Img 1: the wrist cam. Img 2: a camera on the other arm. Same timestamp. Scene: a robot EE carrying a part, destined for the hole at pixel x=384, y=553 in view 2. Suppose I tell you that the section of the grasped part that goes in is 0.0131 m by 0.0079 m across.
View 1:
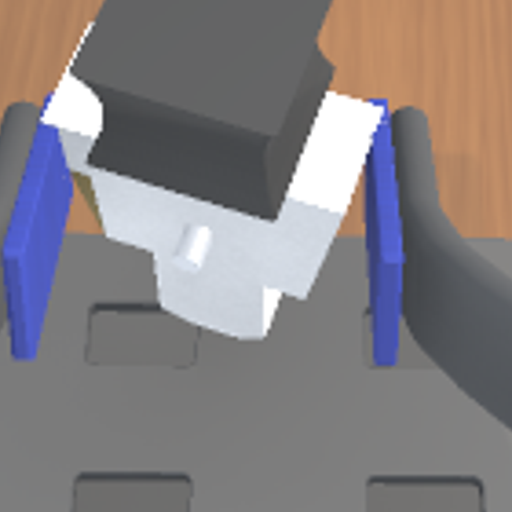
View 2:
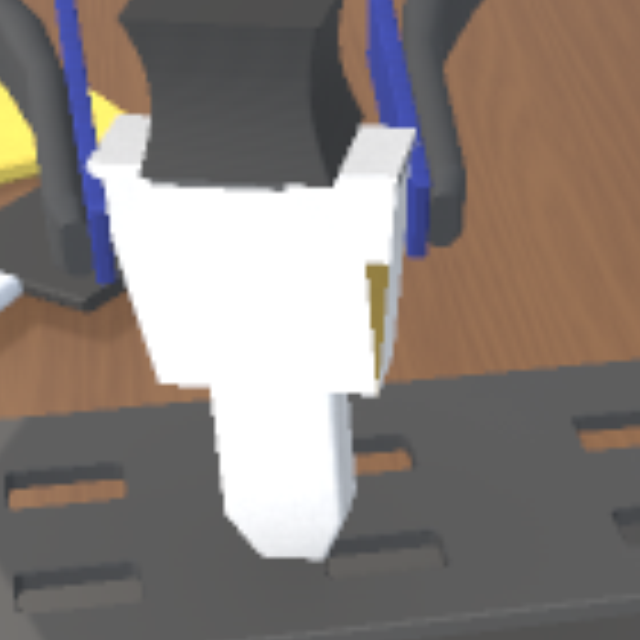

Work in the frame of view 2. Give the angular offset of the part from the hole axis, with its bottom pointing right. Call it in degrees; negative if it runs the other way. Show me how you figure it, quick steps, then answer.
Bottom at (296, 547)
50 mm back along its center line: (249, 101)
If it were straight, that would be at (255, 106)
The difference has a component of 5.0 px left
At about 10.43 px/mm, that's 5.0 / 10.43 = 0.5 mm
Its top leans asin(0.5 / 50) = 1° that way, so its bottom points right
Answer: 1
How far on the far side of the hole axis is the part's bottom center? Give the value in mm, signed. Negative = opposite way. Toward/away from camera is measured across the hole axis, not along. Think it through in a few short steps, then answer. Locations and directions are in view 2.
View 2: bottom at (296, 547), hole at (384, 553)
View 1: bottom at (223, 315), hole at (142, 333)
Let g be the gap along the axis, d the offset away from view 2's camera, and s the offset to the right in view 2
s ≈ -9.7 mm
In view 2 it looks 1.0 mm out along the axis: 0.84 g + 0.54 d + 0.01 s = 1.0
In view 1 it looks 0.5 mm out along the axis: 0.44 g - 0.86 d + 0.28 s = 0.5
Solving: g = 2.8 mm, d = -2.3 mm
Answer: -2.3
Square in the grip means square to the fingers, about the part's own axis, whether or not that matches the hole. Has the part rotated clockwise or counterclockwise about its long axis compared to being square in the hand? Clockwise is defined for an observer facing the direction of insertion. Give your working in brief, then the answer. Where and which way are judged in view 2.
Across its bottom, its midline runs from (263, 545) to (328, 549)
Square in the fingers, that would run from (263, 551) to (328, 543)
So it's rolled about 18° clockwise
Answer: Clockwise
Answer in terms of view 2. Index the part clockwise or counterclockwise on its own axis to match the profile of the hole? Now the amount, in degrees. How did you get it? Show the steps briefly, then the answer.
Across its bottom, its midline runs from (263, 545) to (328, 549)
Matched to the hole, that would run from (263, 551) to (328, 543)
So it's rolled about 18° clockwise
Answer: 18° counterclockwise
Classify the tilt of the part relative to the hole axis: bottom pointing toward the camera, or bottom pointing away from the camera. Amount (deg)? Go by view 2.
1° toward
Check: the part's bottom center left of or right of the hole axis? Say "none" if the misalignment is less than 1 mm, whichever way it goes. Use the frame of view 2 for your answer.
Left
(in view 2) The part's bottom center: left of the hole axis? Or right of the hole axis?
Left
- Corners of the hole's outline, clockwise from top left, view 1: (90, 303), (198, 304), (195, 365), (84, 363)
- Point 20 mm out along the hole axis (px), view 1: (129, 255)
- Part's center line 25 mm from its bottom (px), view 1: (218, 217)
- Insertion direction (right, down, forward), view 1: [-0.01, 0.54, 0.84]
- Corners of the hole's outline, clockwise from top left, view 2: (320, 540), (437, 528), (449, 566), (330, 579)
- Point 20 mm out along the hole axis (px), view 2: (374, 393)
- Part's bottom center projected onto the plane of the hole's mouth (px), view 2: (298, 569)
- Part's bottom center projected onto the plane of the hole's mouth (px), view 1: (223, 325)
